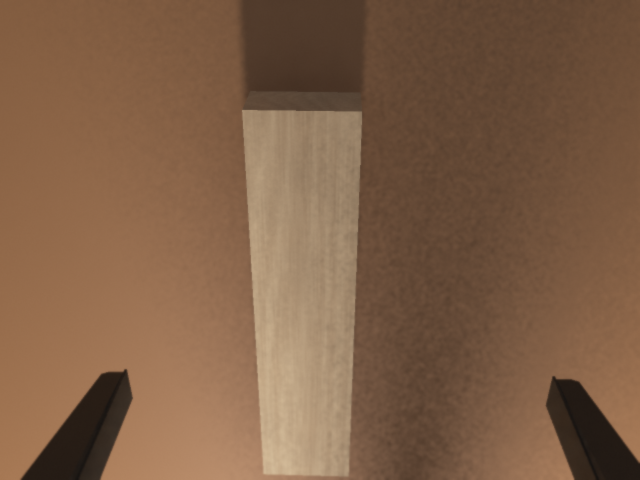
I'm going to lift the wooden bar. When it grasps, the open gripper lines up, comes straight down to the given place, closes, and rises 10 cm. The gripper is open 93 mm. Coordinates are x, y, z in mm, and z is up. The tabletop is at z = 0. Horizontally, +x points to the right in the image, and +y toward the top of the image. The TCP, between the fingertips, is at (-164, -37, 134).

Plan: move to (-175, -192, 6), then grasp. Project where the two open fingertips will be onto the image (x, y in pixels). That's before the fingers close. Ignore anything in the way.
(223, 437) and (402, 440)

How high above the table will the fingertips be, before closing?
6 mm

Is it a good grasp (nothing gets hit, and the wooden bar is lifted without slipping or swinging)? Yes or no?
Yes
